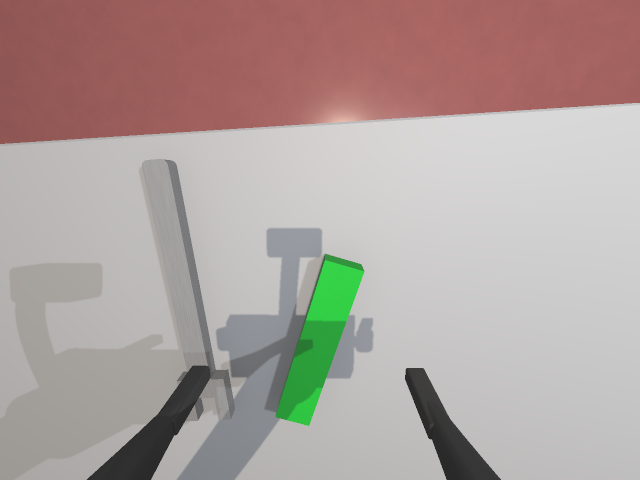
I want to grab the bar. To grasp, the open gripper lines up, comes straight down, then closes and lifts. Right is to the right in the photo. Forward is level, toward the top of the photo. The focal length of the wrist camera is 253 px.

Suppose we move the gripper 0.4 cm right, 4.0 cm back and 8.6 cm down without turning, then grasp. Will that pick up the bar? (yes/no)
yes

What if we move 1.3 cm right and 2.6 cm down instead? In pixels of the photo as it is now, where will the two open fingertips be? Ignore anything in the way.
(248, 341) and (413, 343)

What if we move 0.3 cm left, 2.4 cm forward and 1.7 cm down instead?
(213, 315) and (393, 316)

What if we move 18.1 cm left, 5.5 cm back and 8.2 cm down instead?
(60, 354) and (172, 355)

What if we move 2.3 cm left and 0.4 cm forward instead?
(167, 364) and (362, 366)

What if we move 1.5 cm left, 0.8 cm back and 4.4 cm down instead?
(218, 335) and (363, 336)

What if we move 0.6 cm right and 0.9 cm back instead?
(223, 386) and (415, 388)

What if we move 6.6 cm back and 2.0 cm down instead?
(233, 432) and (388, 434)

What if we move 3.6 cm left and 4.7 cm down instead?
(190, 322) and (333, 323)
